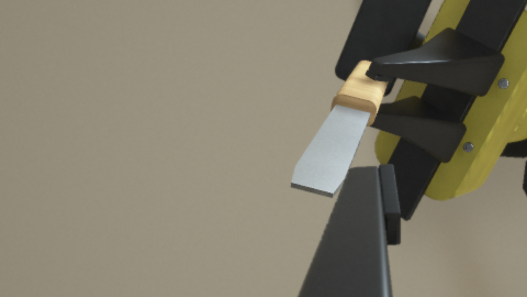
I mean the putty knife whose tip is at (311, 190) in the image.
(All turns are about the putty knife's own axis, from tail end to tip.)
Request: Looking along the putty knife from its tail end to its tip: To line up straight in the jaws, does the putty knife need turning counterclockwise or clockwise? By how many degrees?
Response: 12 degrees counterclockwise
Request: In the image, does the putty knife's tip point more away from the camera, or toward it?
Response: toward
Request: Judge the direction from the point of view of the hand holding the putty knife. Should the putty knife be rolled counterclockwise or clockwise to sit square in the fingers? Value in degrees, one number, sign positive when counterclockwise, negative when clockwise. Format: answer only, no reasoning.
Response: 12
